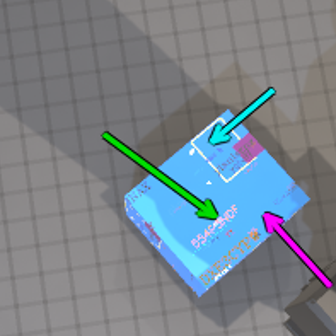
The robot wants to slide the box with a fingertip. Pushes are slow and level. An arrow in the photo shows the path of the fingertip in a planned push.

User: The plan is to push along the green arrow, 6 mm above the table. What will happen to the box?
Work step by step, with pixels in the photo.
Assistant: The push goes from [105, 135] to [214, 215].
In the photo, it goes mostly right.
The center of mass is at [212, 207]. Projected to the push's height, it's at [210, 212].
The push's line passes through the center of mass.
Pushing right, through the center of mass, slides it with almost no turn.
Answer: It slides along with almost no turn.
